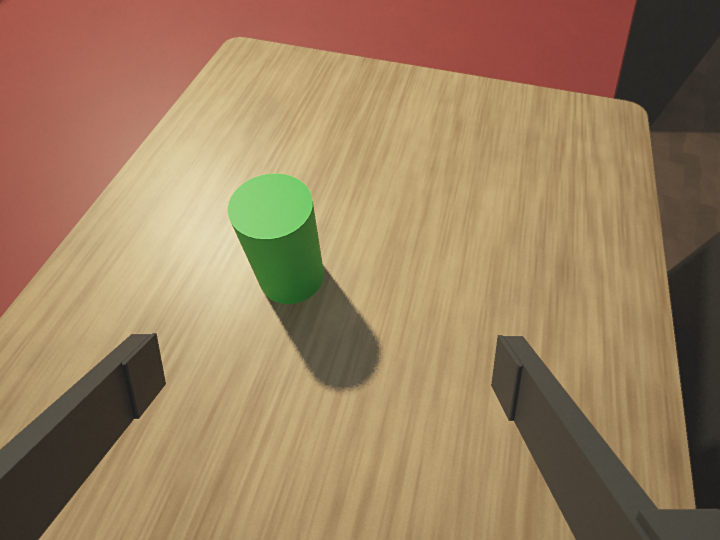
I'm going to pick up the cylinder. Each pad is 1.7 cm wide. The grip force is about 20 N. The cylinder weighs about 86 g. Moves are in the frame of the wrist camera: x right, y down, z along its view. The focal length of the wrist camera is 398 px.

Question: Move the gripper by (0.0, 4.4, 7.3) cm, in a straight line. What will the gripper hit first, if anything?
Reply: Nothing
